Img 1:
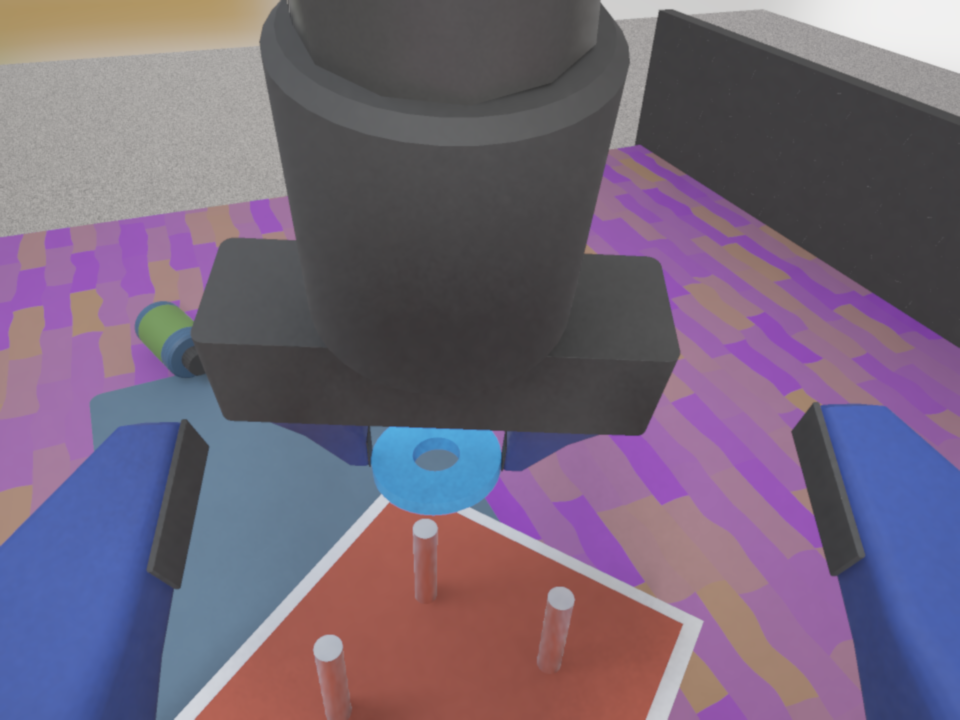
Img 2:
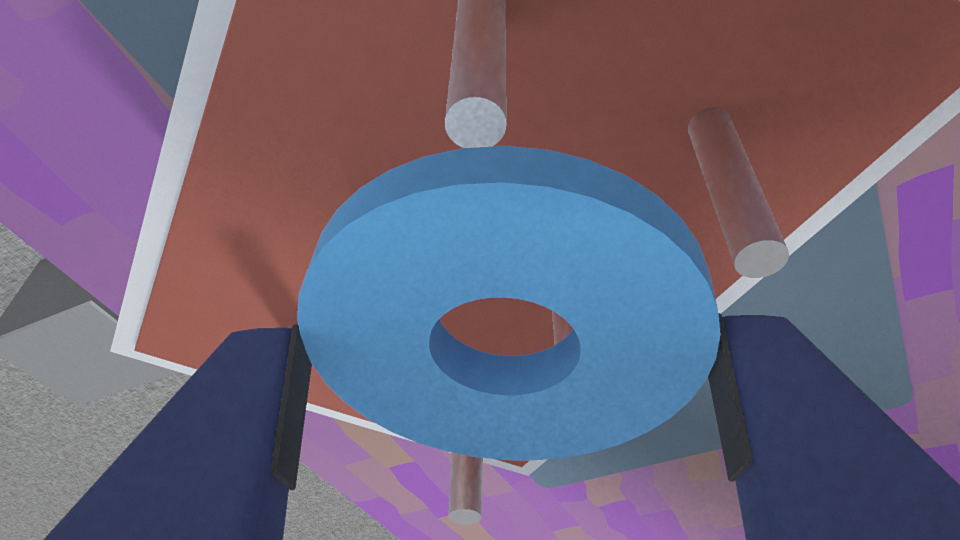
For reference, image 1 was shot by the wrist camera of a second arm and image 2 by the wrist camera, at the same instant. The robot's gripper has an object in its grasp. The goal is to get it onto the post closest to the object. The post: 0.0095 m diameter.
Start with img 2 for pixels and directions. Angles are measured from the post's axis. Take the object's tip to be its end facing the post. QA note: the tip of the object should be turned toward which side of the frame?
Left
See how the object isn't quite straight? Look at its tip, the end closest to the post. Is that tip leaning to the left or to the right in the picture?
Right
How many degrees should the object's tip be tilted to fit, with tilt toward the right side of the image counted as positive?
-3°
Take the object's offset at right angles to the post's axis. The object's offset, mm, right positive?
4.7 mm
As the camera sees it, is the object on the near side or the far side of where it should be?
the far side
